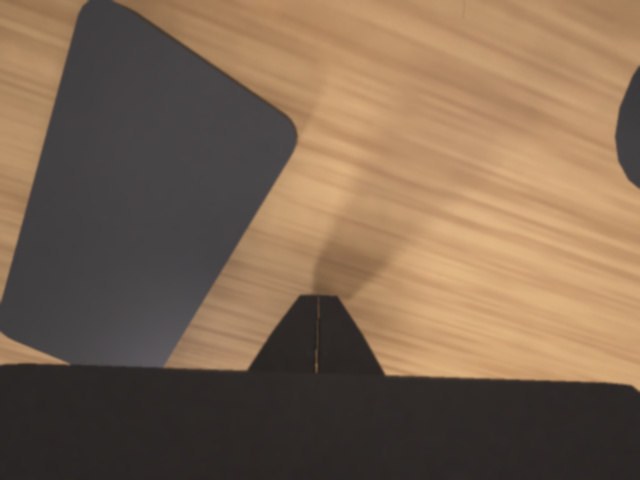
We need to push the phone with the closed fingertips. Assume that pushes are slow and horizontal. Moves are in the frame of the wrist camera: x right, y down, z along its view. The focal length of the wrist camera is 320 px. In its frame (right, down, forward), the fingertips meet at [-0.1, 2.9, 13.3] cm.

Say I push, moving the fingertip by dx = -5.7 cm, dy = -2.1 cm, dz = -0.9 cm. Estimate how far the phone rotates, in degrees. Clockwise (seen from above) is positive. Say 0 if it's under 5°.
0
